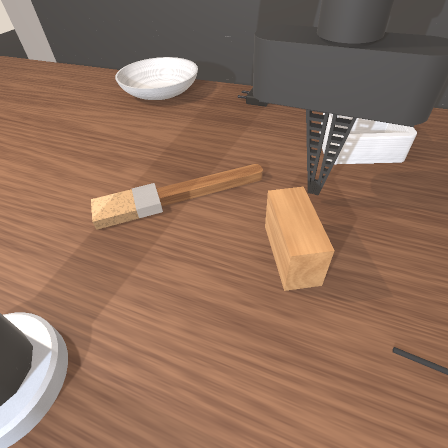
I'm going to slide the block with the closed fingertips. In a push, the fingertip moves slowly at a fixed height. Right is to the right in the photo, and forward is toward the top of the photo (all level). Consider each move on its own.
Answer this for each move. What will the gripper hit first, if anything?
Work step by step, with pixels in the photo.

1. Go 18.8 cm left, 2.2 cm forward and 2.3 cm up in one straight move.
Path of the gripper's tip: [313, 193] to [136, 169]
Height above the table: 1.5 cm to 3.7 cm
Nothing is in the way.
Answer: Nothing

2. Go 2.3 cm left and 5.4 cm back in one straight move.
Path of the gripper's tip: [313, 193] to [300, 231]
Height above the table: 1.5 cm to 1.5 cm
After 3.2 cm, a finger hits the block at [303, 186].
Answer: The block
